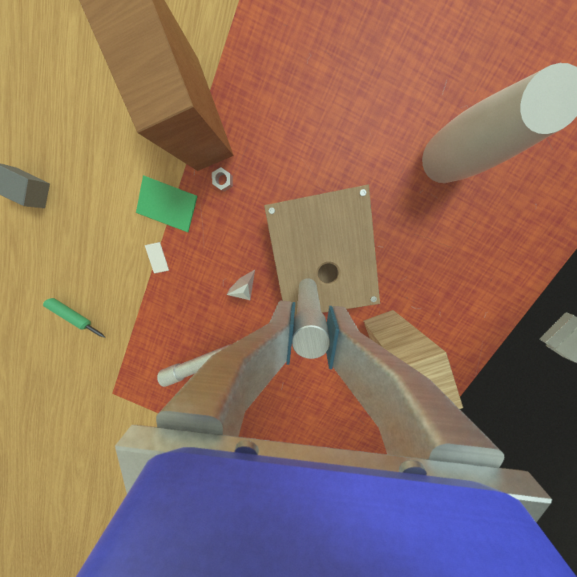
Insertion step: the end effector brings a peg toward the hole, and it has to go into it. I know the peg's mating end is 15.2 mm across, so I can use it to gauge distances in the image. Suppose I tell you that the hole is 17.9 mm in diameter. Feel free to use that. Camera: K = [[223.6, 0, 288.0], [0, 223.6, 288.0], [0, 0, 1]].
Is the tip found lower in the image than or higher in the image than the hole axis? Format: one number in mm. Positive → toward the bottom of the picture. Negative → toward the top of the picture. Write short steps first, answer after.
Tip at (307, 286), hole at (328, 273)
Gap along the axis ≈ 3.8 mm
Pushed straight in, it lands at (307, 285)
Its miss has a component of 12.2 px toward the bottom of the picture
Scale that way ≈ 1.14 px/mm
Offset = 12.2 / 1.14 = 10.7 mm
Answer: 10.7
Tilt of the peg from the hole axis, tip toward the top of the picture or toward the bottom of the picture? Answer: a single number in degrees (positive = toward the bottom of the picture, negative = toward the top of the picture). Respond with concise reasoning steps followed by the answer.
Tip at (307, 286)
50 mm back along its center line: (309, 311)
If it were straight, that would be at (310, 304)
The difference has a component of 7.9 px toward the bottom of the picture
At about 1.49 px/mm, that's 7.9 / 1.49 = 5.3 mm
Its back end leans asin(5.3 / 50) = 6° that way, so its tip points toward the top of the picture
Answer: -6
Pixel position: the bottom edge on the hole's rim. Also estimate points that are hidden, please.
(327, 284)
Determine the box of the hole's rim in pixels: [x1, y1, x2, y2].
[317, 263, 338, 284]
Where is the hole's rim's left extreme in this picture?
(317, 273)
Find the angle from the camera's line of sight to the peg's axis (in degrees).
19 degrees
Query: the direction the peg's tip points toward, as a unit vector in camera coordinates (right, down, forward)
[0.06, -0.33, 0.94]
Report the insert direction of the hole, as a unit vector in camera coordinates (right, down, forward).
[0.05, -0.23, 0.97]
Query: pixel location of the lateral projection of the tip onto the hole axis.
(328, 274)
